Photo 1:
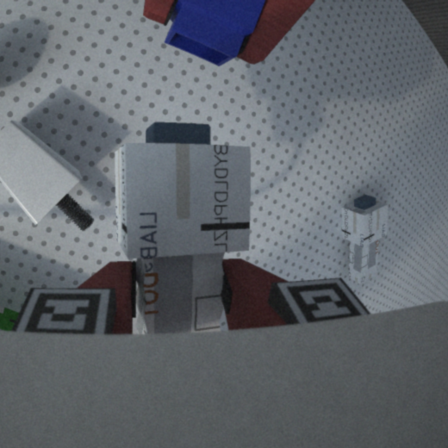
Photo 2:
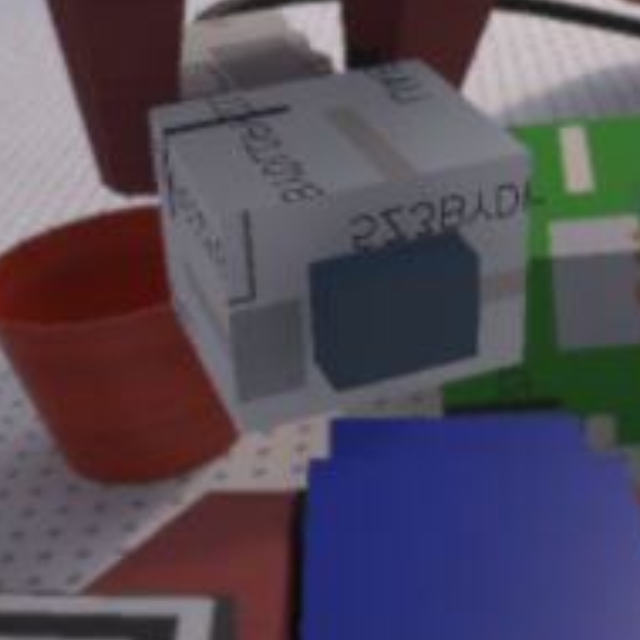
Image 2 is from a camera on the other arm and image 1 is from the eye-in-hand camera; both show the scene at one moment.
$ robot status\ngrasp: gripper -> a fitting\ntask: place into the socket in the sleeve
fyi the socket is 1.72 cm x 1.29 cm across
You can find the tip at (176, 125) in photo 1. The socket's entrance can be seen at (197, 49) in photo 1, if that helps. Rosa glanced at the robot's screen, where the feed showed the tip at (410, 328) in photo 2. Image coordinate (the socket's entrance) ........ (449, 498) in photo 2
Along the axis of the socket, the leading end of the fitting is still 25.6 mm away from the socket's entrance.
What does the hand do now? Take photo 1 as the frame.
Swing the fitting's tail end 22° to the left and 6° further from the camera, pivoting on its tip. Roll it 4° anticlockwise, as seen from its tail end. Shift the fitting 3 mm to the left and 4 mm further from the camera. Then slide it straight in.

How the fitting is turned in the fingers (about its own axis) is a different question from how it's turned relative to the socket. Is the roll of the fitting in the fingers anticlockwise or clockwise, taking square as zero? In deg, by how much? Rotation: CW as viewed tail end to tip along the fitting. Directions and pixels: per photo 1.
Clockwise, 10°

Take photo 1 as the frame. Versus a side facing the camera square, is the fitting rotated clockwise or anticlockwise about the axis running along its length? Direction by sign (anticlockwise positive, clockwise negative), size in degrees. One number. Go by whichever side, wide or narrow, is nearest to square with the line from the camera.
-16

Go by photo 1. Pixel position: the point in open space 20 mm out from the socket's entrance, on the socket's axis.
(174, 106)

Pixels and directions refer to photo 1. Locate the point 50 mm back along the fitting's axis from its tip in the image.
(177, 292)

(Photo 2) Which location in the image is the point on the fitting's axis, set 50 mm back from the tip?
(256, 136)

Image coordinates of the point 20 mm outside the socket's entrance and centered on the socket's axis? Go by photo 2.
(433, 392)

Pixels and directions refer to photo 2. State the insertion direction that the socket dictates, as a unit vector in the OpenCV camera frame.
[0.00, 0.41, -0.91]

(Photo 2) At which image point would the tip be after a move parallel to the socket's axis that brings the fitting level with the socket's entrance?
(427, 452)

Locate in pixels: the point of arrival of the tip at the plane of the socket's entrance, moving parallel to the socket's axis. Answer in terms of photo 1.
(207, 48)
